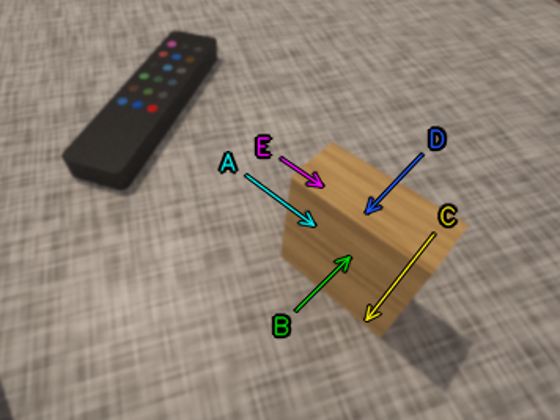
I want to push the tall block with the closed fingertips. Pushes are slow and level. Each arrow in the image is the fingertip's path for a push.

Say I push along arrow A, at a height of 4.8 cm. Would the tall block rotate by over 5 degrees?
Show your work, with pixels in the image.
The push goes from [246, 175] to [313, 225].
In the image, it goes mostly right.
The center of mass is at [357, 243]. Projected to the push's height, it's at [363, 228].
The push's line passes below the center of mass.
Pushing right, below the center of mass, turns it counterclockwise.
Answer: Yes.
